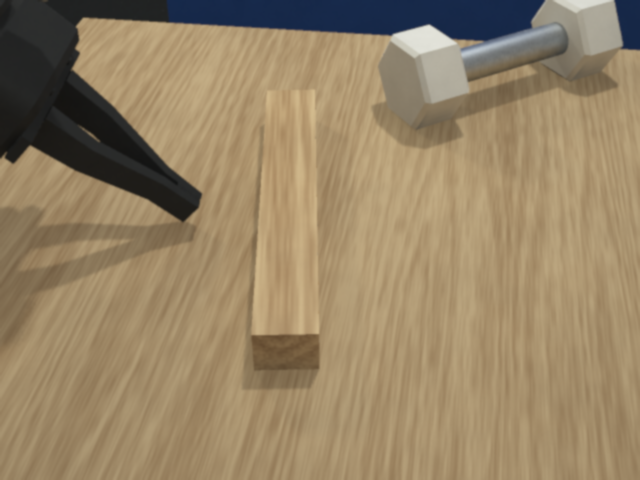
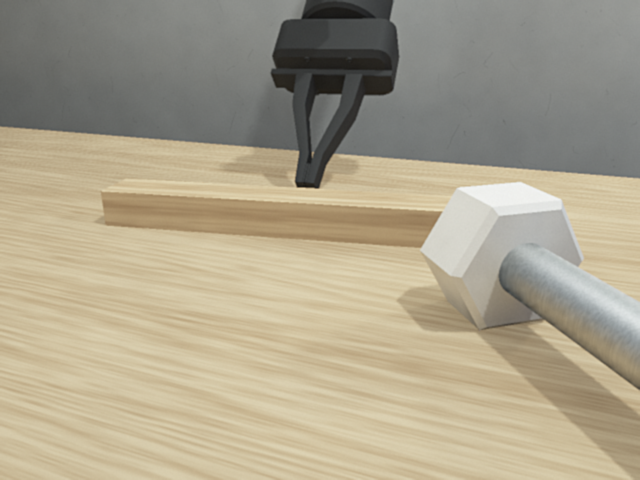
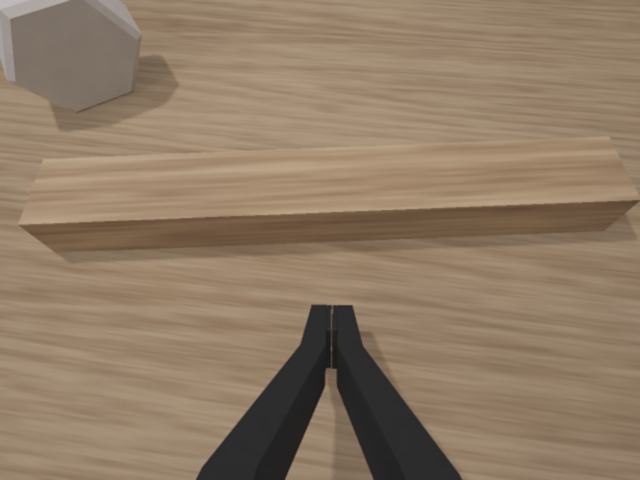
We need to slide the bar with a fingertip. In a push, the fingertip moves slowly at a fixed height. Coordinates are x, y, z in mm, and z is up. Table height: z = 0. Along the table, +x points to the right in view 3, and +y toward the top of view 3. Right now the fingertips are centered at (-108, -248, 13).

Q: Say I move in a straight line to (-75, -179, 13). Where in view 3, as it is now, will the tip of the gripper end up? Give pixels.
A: (404, 170)

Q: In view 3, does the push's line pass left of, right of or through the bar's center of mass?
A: Right of it

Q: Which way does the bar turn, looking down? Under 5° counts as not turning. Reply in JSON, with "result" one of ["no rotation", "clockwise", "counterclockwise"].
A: {"result": "counterclockwise"}
